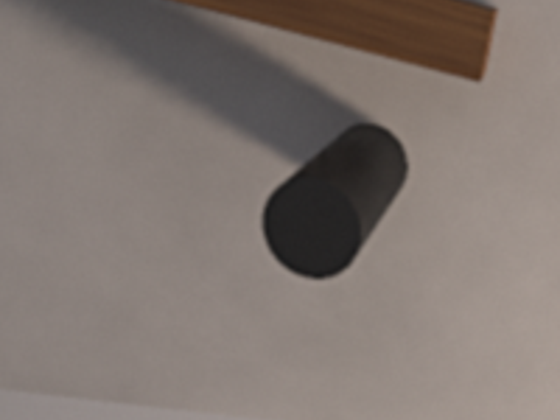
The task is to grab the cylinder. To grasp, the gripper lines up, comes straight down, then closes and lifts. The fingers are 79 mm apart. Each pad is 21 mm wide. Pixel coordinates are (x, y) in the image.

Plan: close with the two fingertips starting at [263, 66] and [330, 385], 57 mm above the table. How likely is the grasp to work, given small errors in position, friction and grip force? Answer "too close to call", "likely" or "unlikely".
likely
